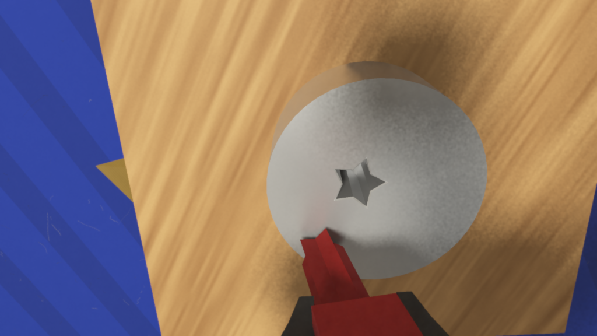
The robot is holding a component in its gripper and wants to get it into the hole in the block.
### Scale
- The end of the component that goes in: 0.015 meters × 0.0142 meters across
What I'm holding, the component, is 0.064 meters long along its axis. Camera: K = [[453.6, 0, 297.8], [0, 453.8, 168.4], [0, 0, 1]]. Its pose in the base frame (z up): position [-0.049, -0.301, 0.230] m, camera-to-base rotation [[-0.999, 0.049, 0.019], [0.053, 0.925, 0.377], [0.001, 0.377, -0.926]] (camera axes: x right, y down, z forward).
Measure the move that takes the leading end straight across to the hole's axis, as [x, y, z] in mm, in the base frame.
[-13.0, -22.1, 0.0]

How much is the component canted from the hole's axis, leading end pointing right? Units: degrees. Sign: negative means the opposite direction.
-9

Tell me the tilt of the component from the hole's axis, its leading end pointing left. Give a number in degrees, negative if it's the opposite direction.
+9

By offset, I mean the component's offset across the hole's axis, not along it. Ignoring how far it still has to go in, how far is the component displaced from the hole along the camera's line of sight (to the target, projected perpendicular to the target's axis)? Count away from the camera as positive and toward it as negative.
+20 mm

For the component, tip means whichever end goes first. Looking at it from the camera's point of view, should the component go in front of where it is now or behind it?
front

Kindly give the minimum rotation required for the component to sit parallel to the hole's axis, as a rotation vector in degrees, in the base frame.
[-5, 8, 0]

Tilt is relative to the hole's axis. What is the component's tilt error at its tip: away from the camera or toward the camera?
The tip is off by 4° away from the camera.

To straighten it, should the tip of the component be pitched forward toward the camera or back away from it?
The tip should be pitched forward toward the camera.

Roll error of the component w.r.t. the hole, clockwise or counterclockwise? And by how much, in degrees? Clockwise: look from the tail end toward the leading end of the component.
counterclockwise, 1 degree

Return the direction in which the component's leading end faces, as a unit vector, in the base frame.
[0.15, 0.09, -0.99]
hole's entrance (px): (358, 183)
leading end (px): (319, 249)
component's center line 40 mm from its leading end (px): (350, 322)
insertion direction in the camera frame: [0.00, -0.38, 0.93]
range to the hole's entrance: 14.5 cm
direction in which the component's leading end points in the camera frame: [-0.14, -0.28, 0.95]
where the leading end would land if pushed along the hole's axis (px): (319, 245)
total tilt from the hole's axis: 10 degrees
